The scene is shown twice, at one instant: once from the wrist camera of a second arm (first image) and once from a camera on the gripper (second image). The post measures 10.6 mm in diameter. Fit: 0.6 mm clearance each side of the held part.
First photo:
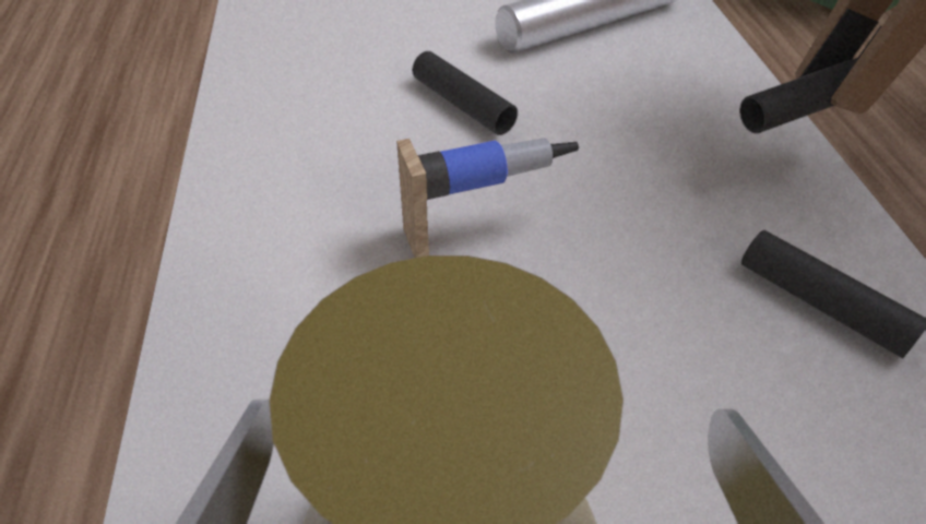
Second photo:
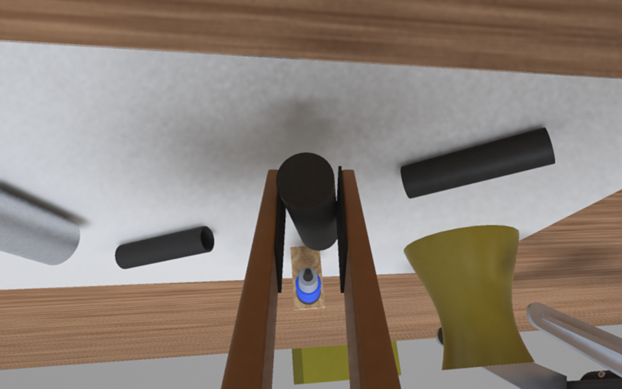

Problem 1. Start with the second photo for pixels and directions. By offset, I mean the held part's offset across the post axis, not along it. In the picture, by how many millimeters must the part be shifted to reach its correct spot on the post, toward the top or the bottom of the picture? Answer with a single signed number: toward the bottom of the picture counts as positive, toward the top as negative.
-1.1 mm

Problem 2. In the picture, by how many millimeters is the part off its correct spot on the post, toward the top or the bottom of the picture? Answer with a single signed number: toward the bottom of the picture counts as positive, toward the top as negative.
+1.1 mm

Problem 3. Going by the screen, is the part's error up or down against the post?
The error is down on the screen.

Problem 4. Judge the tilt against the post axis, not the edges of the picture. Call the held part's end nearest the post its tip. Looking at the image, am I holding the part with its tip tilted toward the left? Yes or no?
No

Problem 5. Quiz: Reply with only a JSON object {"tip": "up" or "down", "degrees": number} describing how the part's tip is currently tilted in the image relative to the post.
{"tip": "up", "degrees": 5}

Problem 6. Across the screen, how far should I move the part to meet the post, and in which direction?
4.3 mm to the left

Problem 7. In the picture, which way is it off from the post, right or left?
right
